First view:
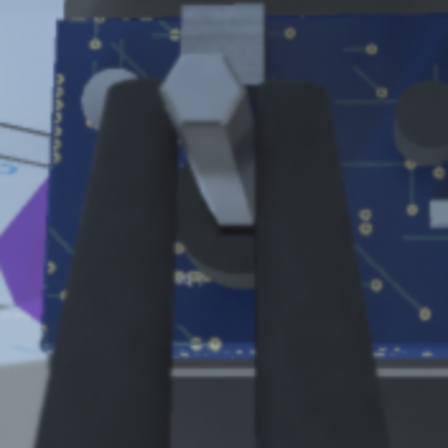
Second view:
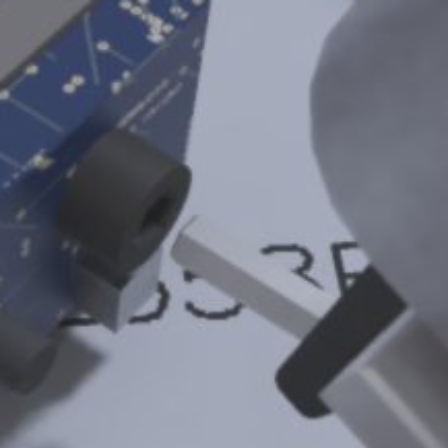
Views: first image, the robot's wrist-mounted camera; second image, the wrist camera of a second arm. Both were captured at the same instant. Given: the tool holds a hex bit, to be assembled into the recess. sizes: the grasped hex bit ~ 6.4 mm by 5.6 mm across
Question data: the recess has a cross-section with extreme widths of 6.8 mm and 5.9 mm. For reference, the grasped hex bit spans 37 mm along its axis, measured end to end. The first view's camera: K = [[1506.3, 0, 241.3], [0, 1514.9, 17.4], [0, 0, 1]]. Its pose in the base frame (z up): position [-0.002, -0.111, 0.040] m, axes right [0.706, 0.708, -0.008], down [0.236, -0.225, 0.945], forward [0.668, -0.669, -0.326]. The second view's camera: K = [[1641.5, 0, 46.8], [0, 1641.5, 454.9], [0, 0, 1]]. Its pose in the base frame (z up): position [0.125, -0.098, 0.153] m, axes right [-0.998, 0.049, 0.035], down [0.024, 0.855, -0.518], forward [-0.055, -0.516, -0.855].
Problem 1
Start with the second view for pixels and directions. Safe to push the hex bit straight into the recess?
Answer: Yes. It's lined up and straight, so push it straight in.

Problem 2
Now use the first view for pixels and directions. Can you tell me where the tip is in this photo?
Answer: [236, 195]

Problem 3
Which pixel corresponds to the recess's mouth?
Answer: [239, 204]

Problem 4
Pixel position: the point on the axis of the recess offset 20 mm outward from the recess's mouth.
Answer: [224, 155]

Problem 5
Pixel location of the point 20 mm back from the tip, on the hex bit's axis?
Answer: [220, 144]

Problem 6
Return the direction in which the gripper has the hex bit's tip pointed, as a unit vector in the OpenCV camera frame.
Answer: [0.07, 0.32, 0.94]

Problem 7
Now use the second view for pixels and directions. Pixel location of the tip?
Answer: [184, 237]

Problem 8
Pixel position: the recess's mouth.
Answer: [155, 219]

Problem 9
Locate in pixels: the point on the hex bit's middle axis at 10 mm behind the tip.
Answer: [258, 283]

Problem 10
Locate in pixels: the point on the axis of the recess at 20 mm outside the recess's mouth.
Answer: [302, 311]

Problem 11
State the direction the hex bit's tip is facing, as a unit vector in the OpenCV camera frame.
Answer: [-0.78, -0.54, 0.30]

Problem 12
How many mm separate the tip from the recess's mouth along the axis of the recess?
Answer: 4.0 mm

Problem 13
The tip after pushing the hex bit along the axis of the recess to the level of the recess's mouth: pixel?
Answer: [155, 219]

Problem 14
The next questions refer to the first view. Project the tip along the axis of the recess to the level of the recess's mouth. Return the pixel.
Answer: [239, 204]

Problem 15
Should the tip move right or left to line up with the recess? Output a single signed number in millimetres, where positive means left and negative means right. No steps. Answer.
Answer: 0.0
